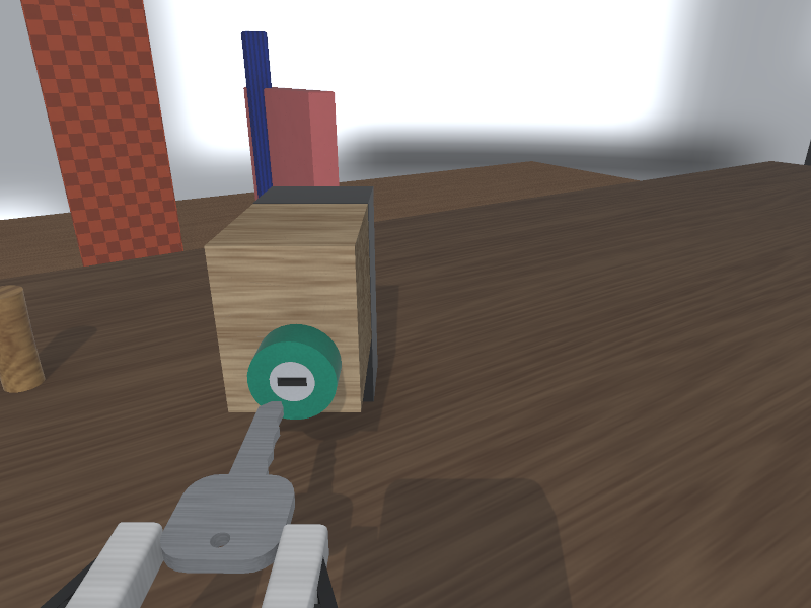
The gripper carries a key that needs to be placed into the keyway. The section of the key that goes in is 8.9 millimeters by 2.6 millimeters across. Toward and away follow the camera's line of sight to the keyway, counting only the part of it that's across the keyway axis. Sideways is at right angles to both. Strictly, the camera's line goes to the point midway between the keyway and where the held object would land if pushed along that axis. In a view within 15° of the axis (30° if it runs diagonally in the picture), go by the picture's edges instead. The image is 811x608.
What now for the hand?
Move the key 1.8 mm to the right and 3.8 mm away from the viewer. Then push it straight in.
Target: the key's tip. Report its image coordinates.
(276, 405)
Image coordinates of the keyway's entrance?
(292, 381)
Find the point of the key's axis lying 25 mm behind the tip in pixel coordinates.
(255, 460)
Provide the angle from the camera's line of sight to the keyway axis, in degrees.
33
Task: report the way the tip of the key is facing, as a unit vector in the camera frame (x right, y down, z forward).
[0.01, -0.39, 0.92]
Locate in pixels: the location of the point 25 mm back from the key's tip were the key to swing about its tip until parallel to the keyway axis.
(255, 460)
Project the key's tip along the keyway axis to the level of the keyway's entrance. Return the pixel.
(290, 370)
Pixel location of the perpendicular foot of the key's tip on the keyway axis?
(278, 417)
